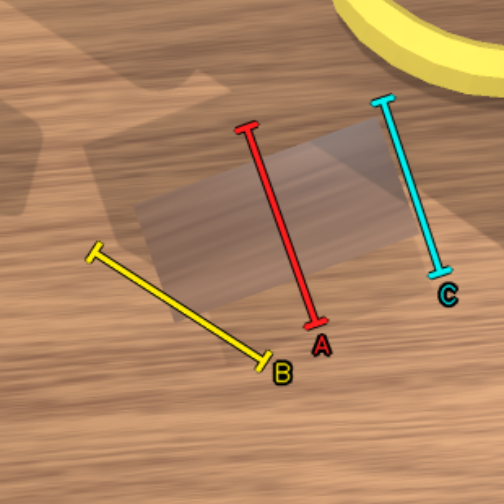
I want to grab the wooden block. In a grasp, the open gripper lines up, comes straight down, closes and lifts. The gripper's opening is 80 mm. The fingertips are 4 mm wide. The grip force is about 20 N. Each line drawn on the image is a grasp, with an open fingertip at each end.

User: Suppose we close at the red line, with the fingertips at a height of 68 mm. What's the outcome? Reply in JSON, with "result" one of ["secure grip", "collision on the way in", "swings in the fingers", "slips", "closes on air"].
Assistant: {"result": "closes on air"}
